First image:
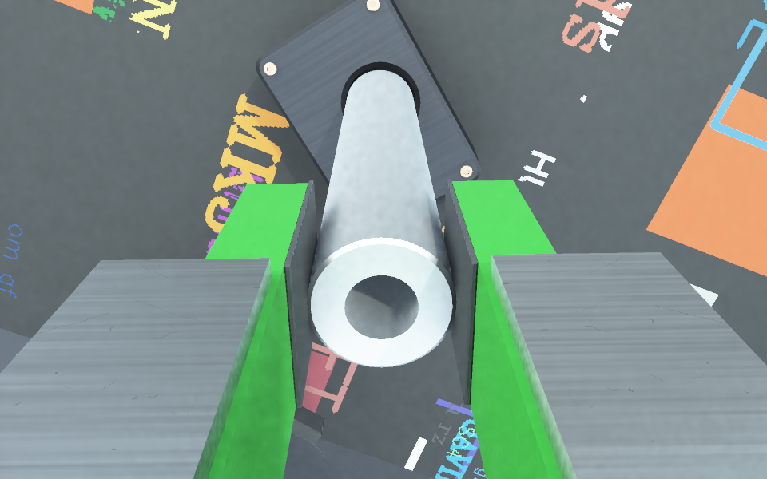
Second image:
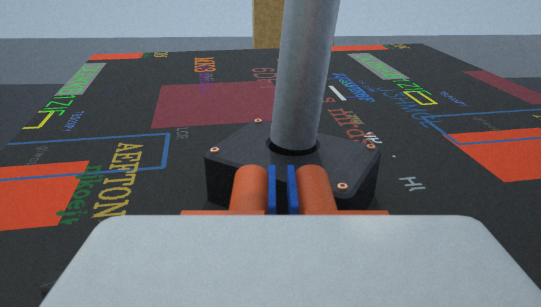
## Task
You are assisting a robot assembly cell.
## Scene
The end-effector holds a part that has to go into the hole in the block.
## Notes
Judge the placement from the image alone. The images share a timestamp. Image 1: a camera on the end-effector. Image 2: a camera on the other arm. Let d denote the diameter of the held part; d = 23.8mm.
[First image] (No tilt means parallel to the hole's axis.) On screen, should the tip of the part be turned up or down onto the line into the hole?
down

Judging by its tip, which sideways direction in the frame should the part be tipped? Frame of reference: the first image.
Right

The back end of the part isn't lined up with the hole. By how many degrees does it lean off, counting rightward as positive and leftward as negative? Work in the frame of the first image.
+4°

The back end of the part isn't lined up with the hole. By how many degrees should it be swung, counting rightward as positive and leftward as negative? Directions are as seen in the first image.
-4°
